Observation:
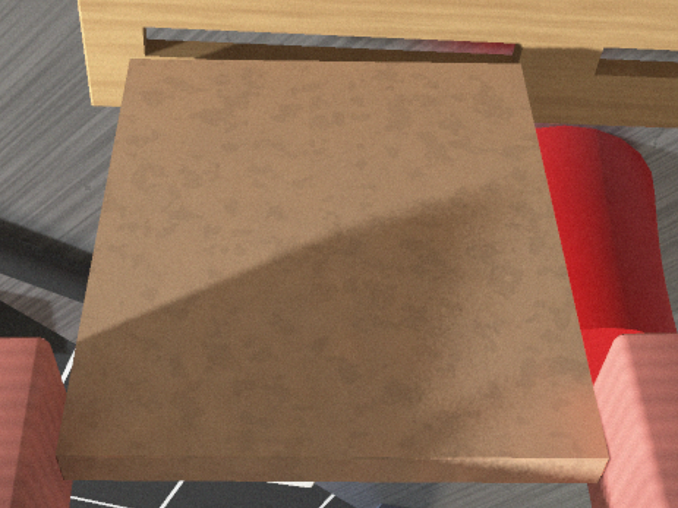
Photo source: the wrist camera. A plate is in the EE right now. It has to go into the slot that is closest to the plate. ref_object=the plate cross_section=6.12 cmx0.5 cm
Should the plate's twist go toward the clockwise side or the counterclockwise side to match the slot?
clockwise

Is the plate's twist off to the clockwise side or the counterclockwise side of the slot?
counterclockwise

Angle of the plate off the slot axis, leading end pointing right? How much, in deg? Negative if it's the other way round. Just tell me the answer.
1

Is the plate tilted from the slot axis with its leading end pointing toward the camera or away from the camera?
Away

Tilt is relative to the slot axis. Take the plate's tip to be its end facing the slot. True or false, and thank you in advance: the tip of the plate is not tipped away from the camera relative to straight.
False

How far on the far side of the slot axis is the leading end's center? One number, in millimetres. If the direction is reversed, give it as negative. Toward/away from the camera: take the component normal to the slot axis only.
-0.4
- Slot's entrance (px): (334, 49)
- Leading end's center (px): (325, 74)
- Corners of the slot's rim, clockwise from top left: (142, 26), (523, 43), (516, 71), (144, 56)
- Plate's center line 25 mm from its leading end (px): (327, 178)
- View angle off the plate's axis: 35°
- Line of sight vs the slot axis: 35°
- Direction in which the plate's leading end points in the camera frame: [0.00, -0.78, 0.62]

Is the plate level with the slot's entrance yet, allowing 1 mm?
No
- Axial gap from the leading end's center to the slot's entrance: 6.8 mm
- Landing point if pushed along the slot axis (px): (324, 48)
